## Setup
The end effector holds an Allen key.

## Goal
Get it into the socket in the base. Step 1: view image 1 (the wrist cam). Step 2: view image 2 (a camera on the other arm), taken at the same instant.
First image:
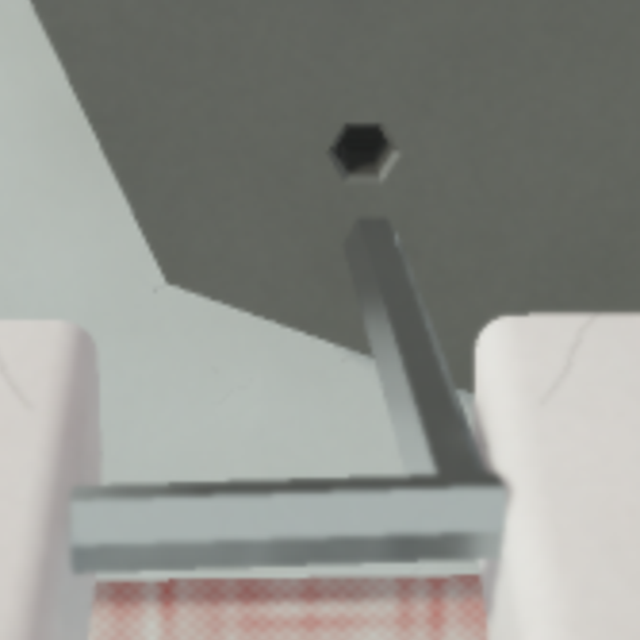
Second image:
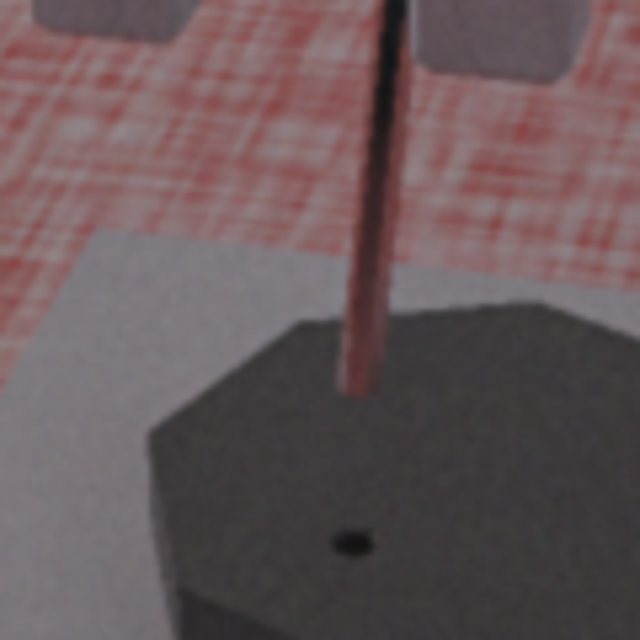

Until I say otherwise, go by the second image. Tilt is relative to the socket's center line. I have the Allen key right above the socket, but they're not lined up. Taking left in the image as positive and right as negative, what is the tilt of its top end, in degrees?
-5°

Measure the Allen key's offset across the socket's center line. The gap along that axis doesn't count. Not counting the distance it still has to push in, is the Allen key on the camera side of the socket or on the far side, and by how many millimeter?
On the far side, 0.7 mm.

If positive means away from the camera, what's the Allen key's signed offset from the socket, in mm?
+0.7 mm

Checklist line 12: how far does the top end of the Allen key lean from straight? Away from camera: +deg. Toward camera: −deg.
11°

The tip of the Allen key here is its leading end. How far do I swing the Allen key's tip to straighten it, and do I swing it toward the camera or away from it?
11°, away from the camera
